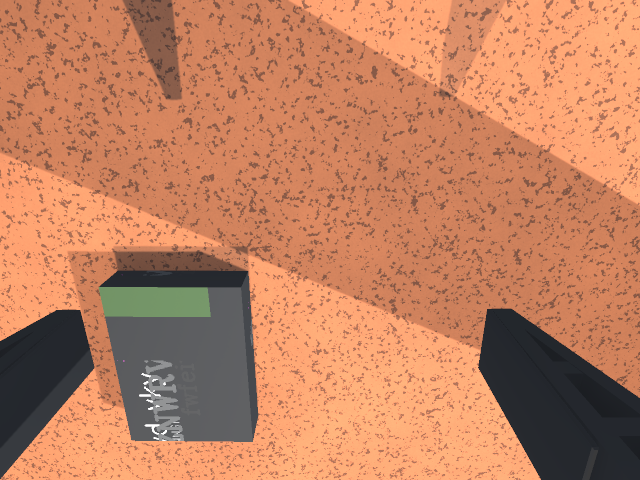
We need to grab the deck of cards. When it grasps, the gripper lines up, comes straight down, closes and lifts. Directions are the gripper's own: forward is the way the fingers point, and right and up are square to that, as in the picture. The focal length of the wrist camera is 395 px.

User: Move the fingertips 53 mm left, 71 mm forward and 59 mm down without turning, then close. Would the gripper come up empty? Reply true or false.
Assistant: false

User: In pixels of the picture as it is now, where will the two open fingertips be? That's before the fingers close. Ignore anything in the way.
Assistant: [88, 360] and [289, 360]

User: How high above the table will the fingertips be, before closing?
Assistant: 10 mm

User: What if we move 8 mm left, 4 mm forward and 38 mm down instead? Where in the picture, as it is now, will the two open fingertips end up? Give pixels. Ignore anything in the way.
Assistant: [98, 448] and [430, 449]

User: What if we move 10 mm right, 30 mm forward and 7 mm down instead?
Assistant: [177, 303] and [475, 302]

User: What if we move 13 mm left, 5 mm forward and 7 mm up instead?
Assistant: [42, 300] and [424, 299]

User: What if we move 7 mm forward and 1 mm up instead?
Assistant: [103, 318] and [472, 318]

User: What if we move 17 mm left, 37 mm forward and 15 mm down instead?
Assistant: [110, 313] and [383, 312]

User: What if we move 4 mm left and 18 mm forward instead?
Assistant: [112, 302] and [444, 301]

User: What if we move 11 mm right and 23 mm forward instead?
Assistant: [172, 293] and [492, 292]

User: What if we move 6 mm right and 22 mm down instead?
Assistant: [130, 412] and [496, 412]
